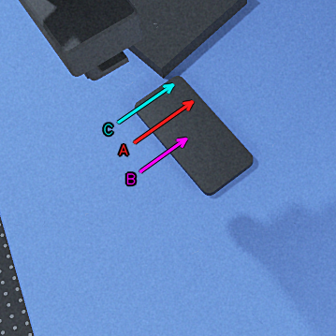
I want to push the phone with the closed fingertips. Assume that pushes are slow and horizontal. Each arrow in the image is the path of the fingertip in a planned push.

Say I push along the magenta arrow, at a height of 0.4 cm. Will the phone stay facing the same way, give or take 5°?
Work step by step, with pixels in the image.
The push goes from (140, 171) to (185, 139).
In the image, it goes mostly right.
The center of mass is at (193, 133).
The push's line passes through the center of mass.
Pushing right, through the center of mass, slides it with almost no turn.
Answer: Yes
